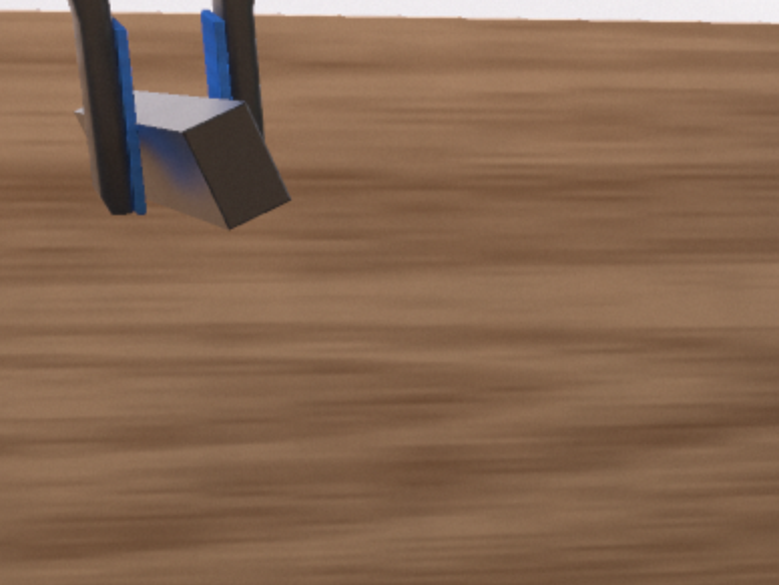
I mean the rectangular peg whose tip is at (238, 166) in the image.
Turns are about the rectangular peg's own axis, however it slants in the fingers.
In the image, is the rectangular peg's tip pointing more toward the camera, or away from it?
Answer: toward
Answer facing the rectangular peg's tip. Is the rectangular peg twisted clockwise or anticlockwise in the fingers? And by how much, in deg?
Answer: 19° anticlockwise
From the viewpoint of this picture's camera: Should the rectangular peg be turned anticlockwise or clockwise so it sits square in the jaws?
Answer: clockwise
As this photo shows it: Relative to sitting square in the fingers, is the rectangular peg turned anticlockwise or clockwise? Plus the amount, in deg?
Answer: 19° anticlockwise
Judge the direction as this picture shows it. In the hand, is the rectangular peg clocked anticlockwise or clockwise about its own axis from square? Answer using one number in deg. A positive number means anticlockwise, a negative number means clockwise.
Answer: 19
